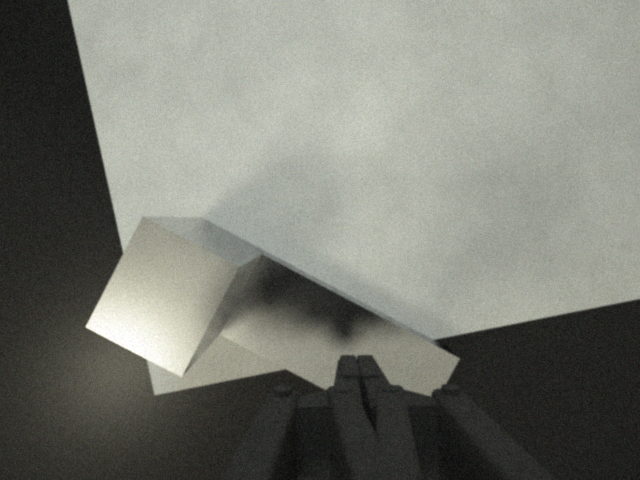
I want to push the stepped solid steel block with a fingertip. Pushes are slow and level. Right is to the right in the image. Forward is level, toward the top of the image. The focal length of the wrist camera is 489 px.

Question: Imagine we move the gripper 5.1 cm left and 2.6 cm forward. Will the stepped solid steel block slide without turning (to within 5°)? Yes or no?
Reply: Yes

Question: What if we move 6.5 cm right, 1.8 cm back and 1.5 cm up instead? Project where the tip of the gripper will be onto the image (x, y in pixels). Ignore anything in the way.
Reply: (582, 464)

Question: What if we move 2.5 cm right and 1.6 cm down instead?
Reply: (423, 370)

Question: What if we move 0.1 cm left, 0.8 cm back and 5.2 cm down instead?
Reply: (345, 363)

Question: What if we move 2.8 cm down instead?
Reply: (351, 360)

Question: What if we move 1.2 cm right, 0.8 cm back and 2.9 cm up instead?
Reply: (407, 453)
